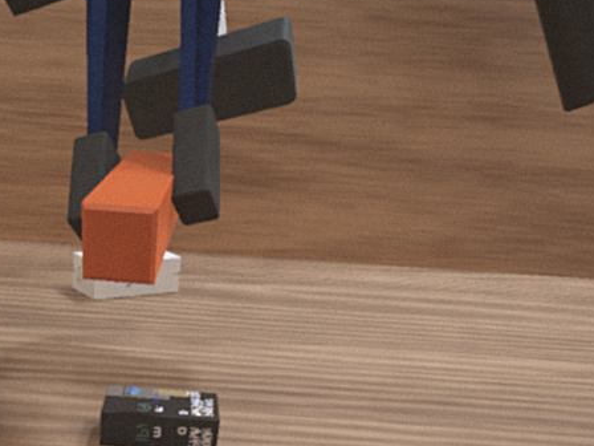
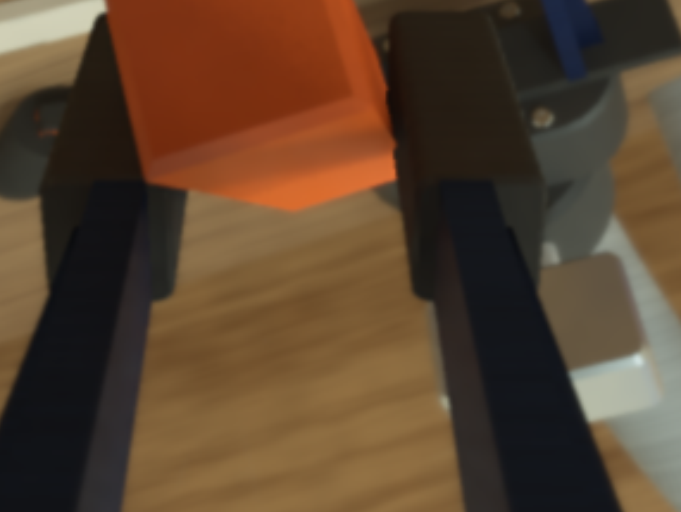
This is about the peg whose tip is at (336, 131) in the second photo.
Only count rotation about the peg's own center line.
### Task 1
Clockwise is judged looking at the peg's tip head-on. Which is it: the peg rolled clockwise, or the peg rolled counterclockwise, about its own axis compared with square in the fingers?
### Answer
Clockwise
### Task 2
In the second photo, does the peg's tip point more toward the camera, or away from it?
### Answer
Away
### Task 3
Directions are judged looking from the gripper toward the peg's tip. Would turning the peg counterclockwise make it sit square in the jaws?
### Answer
No
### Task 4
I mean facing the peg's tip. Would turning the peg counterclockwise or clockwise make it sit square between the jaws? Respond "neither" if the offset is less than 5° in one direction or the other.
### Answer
Counterclockwise
